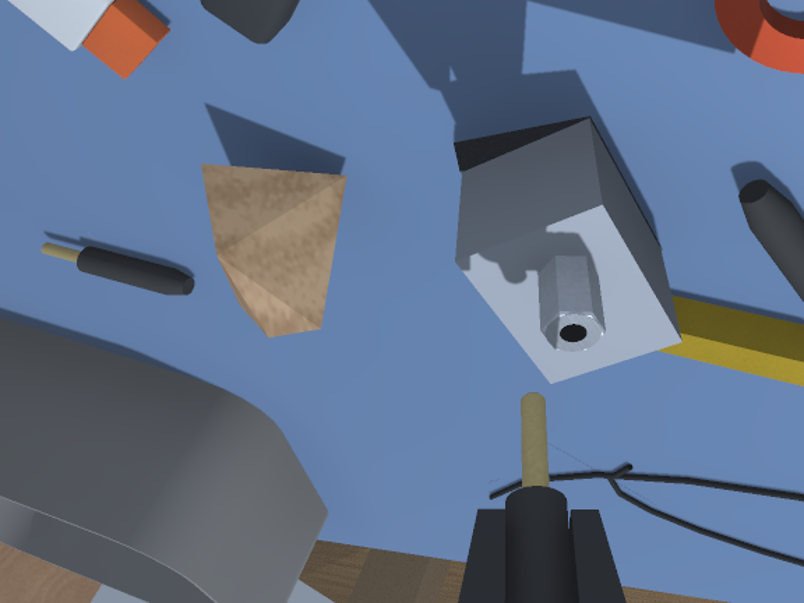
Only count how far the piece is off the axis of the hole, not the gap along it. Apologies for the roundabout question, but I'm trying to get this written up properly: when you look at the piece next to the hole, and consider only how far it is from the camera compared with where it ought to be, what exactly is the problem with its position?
It's too far from the camera
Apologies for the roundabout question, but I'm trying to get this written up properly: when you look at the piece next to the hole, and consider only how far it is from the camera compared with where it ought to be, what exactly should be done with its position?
Move it closer to the camera
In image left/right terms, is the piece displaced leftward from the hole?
Yes
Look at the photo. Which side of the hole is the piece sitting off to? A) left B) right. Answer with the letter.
A
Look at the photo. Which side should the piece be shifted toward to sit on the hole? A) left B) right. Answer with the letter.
B
